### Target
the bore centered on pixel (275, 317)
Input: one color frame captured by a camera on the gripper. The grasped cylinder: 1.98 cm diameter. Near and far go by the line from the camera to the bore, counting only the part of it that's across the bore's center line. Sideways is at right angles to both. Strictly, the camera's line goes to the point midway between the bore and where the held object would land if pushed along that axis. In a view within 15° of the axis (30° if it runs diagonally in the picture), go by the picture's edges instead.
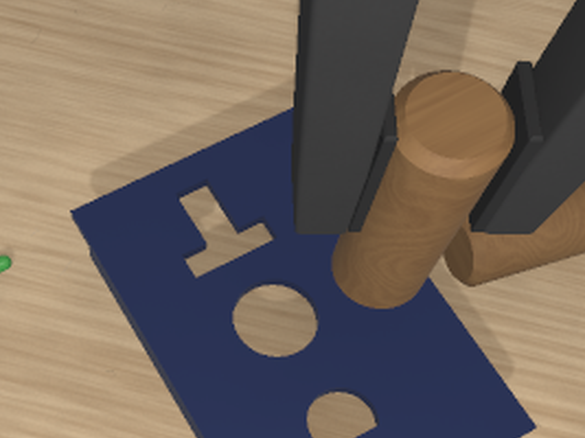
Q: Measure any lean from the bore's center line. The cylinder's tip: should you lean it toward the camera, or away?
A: toward
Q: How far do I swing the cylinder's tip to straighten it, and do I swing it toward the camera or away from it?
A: 2°, toward the camera
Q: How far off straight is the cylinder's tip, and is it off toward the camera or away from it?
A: 2°, away from the camera
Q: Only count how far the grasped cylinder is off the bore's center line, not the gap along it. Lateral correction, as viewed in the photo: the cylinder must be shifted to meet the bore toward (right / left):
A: Left
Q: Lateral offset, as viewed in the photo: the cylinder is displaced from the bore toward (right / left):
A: Right
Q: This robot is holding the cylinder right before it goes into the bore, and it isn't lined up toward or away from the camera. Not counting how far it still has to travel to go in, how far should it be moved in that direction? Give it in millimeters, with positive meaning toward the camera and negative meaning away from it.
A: +6.9 mm
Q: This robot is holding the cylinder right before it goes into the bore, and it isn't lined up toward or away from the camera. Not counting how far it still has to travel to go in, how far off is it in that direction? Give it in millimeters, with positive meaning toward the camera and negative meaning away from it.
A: -6.9 mm
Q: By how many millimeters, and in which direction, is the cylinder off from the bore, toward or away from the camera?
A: 6.9 mm away from the camera
